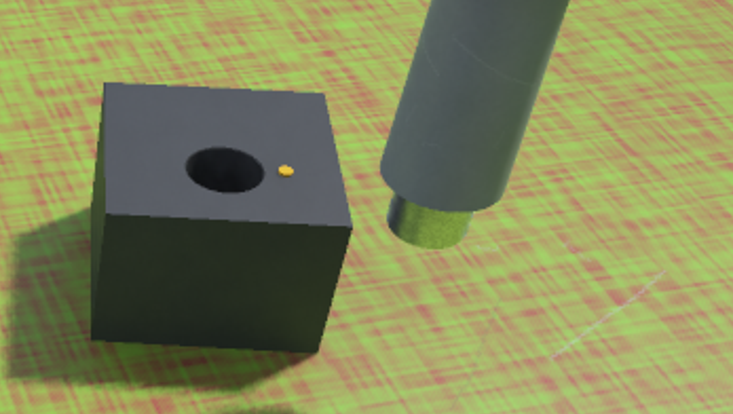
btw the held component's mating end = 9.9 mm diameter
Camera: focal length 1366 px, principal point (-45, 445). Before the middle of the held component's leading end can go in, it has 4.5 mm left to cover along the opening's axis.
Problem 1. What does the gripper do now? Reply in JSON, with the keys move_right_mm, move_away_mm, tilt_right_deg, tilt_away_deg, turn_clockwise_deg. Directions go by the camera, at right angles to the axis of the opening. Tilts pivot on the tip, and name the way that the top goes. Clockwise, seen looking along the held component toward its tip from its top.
{"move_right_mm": -26.5, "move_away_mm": 10.0, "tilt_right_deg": 0, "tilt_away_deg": 0, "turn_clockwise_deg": 0}
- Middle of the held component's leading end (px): (425, 225)
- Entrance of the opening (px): (224, 169)
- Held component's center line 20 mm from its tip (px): (471, 84)
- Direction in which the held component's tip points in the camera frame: [-0.01, 0.69, 0.72]
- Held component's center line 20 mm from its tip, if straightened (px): (471, 84)
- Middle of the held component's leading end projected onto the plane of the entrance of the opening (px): (416, 254)
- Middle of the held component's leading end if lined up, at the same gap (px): (230, 141)
